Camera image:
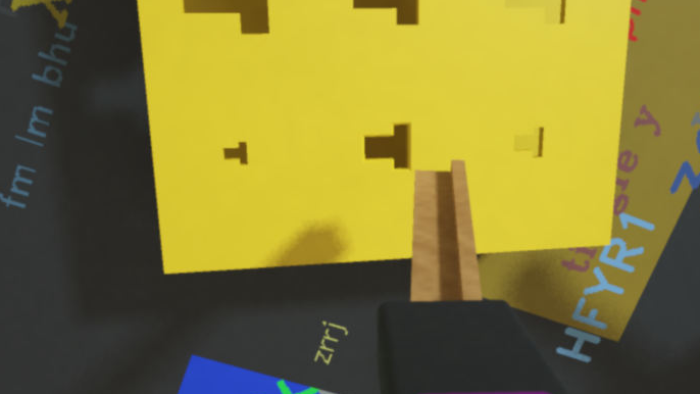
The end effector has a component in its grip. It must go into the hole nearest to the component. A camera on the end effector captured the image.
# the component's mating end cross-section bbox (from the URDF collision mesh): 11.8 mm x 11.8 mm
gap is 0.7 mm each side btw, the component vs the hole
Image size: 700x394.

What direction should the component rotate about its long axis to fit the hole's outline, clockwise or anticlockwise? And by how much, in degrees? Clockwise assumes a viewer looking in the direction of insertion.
0 deg
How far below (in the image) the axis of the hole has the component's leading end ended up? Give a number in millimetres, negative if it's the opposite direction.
4.5
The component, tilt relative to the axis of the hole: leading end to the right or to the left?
Right
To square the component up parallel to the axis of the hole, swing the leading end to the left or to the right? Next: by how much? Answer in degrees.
Left, 14 deg
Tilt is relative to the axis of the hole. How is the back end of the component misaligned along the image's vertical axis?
Tilted down
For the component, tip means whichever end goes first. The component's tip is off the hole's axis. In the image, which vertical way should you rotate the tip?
Down
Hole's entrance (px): (387, 148)
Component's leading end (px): (438, 180)
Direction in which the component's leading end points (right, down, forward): [0.10, -0.52, 0.85]
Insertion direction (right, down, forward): [-0.15, -0.23, 0.96]
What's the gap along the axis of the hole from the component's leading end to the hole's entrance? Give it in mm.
Hard to tell from nearly end-on: roughly 13 to 31 mm. A look from the side would settle it.
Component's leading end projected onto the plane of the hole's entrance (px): (411, 162)
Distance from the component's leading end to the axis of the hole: 8.5 mm
